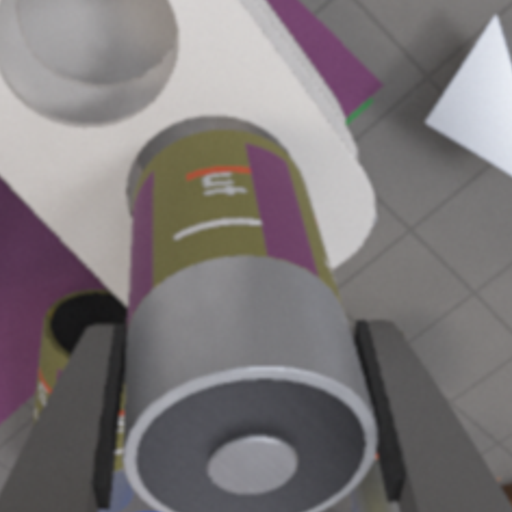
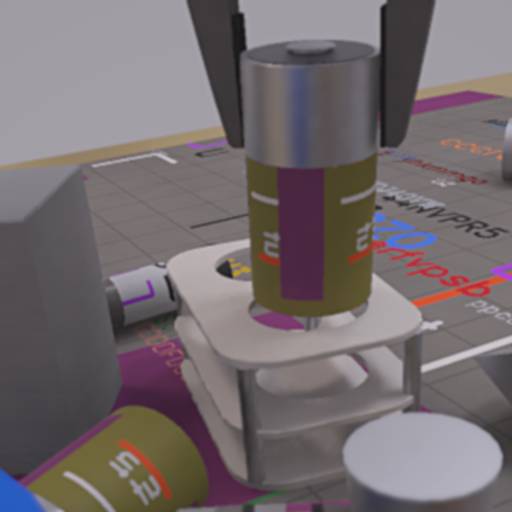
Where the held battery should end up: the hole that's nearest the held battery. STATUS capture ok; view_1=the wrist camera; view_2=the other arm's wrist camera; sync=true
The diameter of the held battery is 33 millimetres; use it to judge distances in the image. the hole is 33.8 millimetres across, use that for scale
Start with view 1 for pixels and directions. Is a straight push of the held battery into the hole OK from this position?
No. Tilt the held battery's tail end 3° left and 2° to the near side, pivoting on its leading end. Shift the held battery 1.3 mm left. Then slide it straight in.
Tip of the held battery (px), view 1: [220, 206]
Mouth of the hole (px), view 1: [213, 195]
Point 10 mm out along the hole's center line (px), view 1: [213, 221]
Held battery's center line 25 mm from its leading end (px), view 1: [230, 288]
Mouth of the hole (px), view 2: [308, 305]
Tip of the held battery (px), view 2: [311, 291]
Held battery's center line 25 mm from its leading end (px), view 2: [311, 202]
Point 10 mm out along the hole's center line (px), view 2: [306, 271]
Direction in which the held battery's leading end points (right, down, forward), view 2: [0.05, 0.82, 0.57]
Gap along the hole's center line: 4.3 mm
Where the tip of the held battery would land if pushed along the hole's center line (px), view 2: [312, 305]
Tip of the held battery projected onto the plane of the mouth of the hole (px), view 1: [220, 195]
